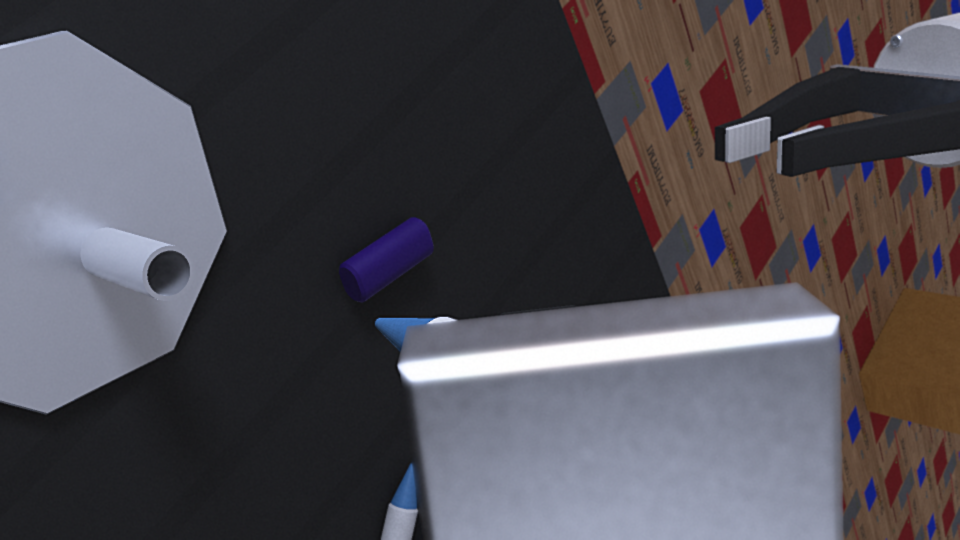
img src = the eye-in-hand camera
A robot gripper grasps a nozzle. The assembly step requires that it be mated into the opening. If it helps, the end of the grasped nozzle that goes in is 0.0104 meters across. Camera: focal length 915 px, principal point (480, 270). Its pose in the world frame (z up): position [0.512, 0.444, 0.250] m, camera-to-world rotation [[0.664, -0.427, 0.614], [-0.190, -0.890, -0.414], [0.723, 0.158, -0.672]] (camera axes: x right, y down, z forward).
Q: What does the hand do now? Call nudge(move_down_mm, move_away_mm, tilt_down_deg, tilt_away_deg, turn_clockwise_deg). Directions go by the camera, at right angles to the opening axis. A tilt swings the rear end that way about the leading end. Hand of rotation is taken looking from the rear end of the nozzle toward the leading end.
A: nudge(3.3, 1.1, -4, 2, 0)

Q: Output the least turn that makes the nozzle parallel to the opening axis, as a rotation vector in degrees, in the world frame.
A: [-2, 4, 0]

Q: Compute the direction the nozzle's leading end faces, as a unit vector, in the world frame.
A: [0.07, 0.03, -1.00]

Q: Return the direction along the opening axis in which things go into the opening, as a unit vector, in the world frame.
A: [0.00, 0.00, -1.00]

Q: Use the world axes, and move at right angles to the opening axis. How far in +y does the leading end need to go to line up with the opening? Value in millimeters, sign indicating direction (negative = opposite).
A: -3.2

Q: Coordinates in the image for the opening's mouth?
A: (169, 273)

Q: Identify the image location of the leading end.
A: (379, 323)

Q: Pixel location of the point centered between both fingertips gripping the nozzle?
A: (545, 386)

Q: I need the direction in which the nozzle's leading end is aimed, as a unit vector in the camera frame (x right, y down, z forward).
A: [-0.68, -0.22, 0.70]

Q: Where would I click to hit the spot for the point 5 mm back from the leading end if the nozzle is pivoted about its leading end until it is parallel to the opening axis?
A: (396, 328)

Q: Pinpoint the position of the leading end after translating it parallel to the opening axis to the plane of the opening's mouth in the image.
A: (169, 259)

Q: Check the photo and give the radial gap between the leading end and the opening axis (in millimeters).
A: 3.5

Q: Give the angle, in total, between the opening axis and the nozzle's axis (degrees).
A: 4.3
